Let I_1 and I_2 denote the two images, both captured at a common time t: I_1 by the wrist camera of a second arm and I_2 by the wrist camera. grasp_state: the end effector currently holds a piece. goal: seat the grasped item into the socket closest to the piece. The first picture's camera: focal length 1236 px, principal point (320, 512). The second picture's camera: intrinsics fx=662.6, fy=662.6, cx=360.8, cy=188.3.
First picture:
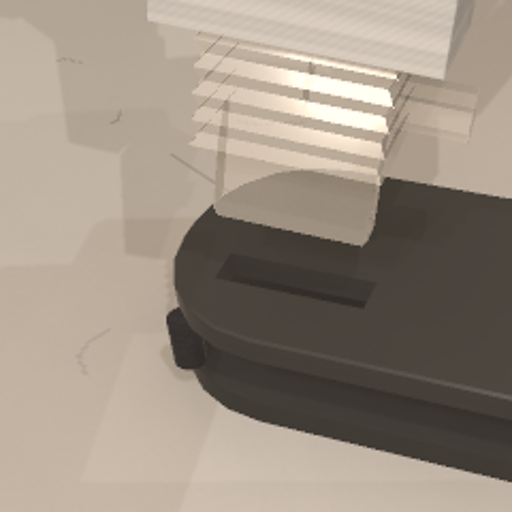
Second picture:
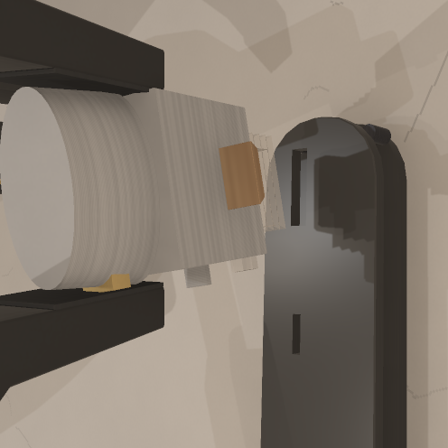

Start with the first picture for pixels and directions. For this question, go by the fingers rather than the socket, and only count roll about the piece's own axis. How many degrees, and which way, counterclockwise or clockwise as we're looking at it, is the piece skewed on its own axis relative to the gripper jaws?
10 degrees counterclockwise
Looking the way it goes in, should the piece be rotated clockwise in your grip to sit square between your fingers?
Yes
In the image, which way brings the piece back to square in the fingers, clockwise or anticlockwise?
clockwise
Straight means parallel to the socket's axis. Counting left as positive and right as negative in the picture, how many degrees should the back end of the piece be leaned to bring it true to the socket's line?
11°
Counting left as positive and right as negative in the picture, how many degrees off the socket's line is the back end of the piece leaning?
-11°
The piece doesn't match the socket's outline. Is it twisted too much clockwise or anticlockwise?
anticlockwise
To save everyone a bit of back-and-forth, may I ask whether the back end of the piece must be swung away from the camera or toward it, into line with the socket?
Toward
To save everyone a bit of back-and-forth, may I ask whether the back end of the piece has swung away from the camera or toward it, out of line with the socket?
Away
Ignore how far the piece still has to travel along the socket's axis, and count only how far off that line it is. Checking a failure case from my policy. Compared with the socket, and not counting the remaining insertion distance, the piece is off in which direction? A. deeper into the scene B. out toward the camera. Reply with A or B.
B
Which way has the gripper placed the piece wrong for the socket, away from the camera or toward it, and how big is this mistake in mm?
Toward the camera, 1.7 mm.
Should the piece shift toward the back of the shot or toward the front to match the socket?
Toward the back
